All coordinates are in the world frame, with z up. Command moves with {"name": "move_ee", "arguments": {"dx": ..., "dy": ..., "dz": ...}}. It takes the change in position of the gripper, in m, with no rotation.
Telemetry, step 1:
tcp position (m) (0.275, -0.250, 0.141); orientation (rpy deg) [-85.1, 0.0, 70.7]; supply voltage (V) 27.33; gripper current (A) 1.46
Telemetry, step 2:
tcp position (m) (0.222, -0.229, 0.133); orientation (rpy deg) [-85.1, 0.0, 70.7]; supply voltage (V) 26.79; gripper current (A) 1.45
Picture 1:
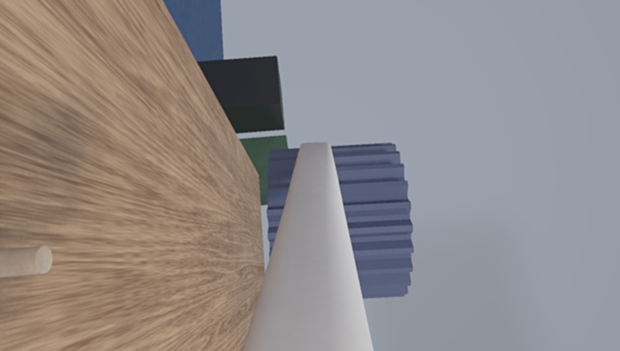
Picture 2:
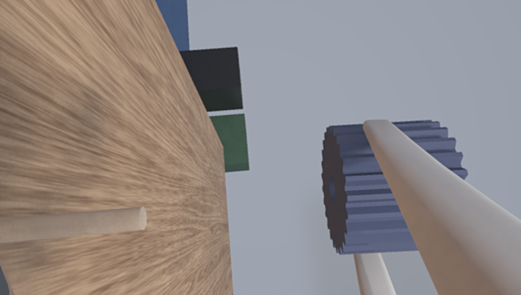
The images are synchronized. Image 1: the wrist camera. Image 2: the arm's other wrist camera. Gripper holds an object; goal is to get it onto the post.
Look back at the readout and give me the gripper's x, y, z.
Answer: (0.222, -0.229, 0.133)
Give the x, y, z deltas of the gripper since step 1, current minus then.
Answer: (-0.053, 0.021, -0.008)
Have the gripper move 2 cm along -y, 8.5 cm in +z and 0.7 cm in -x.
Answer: {"name": "move_ee", "arguments": {"dx": -0.007, "dy": -0.020, "dz": 0.085}}
